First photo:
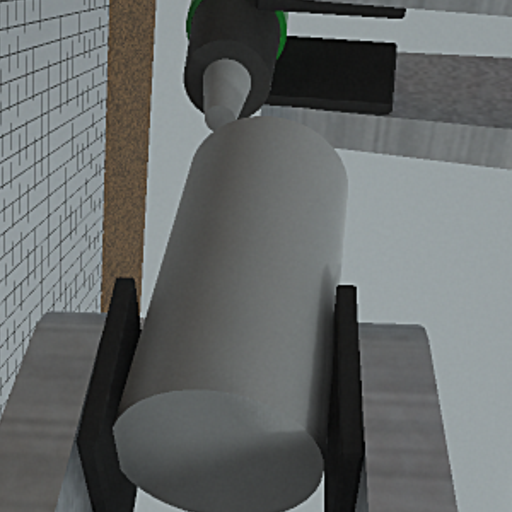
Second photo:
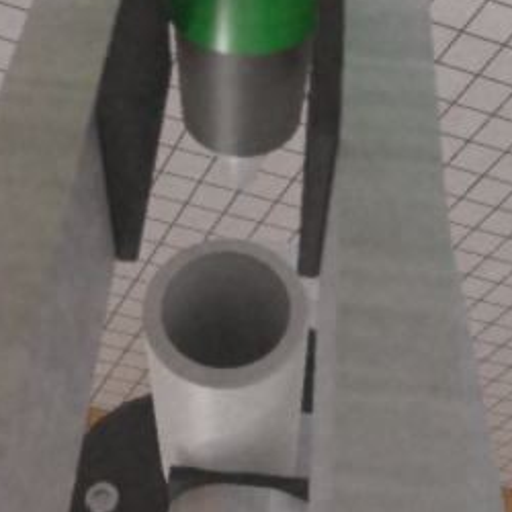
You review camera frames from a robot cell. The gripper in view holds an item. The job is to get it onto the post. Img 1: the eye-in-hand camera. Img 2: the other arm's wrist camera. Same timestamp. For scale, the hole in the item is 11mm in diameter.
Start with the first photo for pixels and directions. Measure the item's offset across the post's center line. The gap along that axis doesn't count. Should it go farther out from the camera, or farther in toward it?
Farther out from the camera, 1 mm.
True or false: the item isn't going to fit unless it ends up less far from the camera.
False
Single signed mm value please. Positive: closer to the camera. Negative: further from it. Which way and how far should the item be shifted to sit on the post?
-1
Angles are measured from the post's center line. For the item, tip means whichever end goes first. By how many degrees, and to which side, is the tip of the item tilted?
3° to the right
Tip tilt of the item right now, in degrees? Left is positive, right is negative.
-3°
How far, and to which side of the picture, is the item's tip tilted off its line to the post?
3° to the right
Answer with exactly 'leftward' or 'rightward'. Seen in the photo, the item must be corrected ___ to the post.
leftward
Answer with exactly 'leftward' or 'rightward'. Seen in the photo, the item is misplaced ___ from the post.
rightward
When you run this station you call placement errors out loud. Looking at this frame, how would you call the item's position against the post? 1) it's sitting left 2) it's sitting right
2
